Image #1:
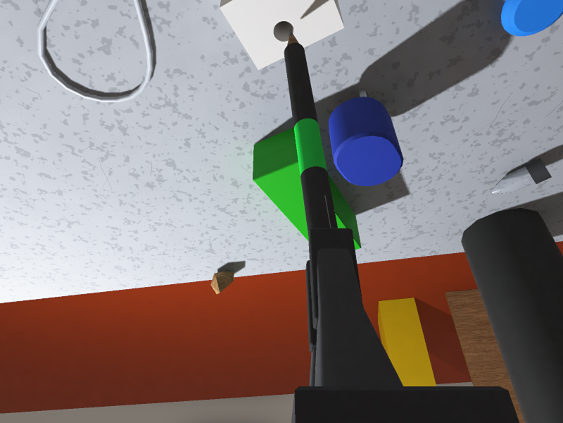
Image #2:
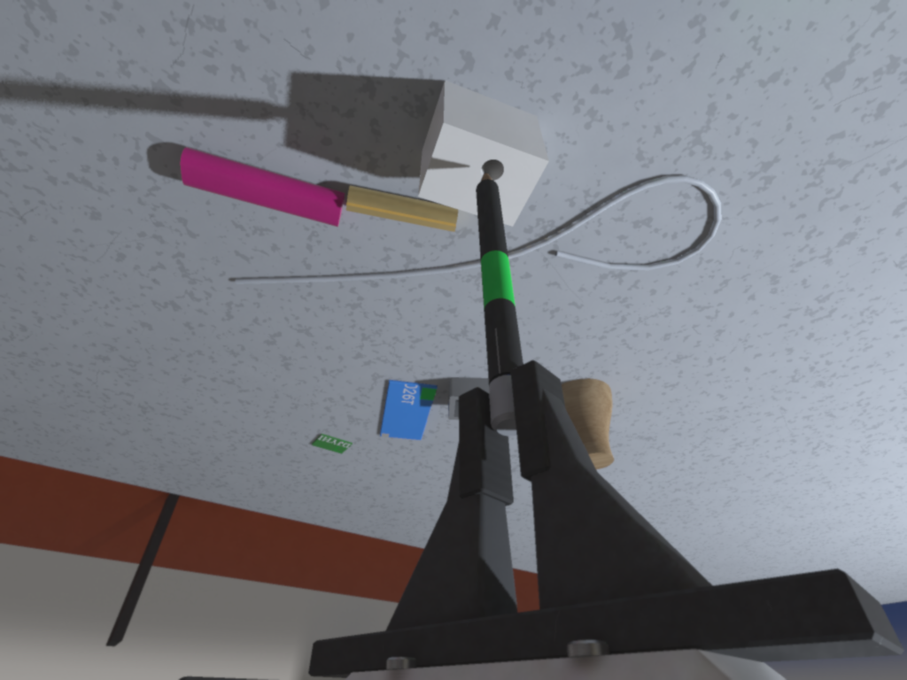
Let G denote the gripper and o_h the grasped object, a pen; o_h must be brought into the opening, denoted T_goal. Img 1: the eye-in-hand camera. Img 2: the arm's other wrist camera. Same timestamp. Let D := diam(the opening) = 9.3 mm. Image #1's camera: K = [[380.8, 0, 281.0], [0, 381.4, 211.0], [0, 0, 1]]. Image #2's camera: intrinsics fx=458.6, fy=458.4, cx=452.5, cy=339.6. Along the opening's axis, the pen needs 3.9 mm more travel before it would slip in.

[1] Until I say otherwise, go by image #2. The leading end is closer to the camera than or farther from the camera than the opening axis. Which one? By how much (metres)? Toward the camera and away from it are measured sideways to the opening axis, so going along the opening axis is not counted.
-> closer, 0.0019 m

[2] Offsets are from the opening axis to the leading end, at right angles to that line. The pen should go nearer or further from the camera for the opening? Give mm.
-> Further, 1.9 mm.

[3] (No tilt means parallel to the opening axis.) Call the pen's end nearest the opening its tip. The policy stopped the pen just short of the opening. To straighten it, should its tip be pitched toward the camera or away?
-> Its tip should be pitched toward the camera.

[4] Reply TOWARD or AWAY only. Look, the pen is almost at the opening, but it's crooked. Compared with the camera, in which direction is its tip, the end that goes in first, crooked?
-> AWAY

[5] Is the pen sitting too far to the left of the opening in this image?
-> Yes
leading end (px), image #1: (291, 32)
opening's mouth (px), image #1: (283, 31)
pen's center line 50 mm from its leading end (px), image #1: (303, 108)
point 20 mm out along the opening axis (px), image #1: (284, 55)
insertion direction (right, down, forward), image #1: [-0.02, -0.79, 0.61]
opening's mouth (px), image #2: (492, 170)
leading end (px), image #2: (485, 171)
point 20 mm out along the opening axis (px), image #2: (495, 197)
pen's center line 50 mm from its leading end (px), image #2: (492, 243)
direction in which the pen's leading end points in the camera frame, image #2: [0.00, -0.71, 0.70]
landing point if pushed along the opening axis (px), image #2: (484, 166)
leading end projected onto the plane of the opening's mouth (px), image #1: (290, 28)

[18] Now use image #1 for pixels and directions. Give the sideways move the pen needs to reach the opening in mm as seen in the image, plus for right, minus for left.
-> -3.3 mm

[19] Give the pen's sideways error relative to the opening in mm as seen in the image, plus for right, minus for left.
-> +3.3 mm

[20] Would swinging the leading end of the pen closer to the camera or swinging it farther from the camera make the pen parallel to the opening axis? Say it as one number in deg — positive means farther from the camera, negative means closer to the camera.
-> 3
